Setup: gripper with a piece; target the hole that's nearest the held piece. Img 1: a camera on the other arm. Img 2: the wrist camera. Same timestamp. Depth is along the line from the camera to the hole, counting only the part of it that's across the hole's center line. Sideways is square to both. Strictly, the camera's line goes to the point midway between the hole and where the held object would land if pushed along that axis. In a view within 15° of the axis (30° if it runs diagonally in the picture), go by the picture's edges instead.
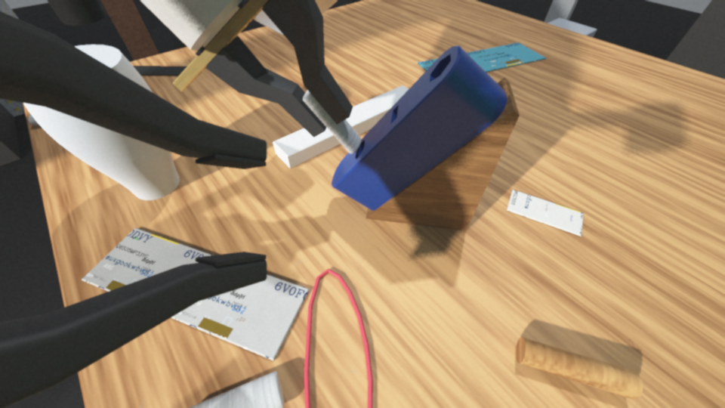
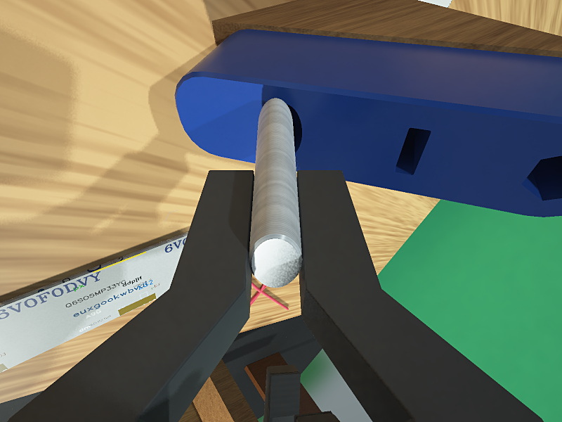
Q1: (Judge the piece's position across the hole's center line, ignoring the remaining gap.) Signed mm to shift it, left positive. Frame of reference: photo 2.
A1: -3.1 mm
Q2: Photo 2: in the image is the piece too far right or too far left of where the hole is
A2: too far left
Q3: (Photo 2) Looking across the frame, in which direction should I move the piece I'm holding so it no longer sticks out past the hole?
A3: To the right.
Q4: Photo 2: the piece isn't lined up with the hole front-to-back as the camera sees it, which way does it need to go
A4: back, away from the camera
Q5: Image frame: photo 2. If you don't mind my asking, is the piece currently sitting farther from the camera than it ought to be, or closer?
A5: closer
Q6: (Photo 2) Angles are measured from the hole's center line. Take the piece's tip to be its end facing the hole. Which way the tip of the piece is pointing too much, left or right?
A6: It points too much to the left.
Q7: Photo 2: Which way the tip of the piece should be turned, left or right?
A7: It should be turned to the right.
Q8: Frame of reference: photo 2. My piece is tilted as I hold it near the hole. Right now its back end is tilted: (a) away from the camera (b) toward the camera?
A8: b
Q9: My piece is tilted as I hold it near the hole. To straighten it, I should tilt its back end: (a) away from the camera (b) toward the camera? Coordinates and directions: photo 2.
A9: a
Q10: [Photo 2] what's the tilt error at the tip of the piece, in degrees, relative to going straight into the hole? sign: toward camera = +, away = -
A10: -8°
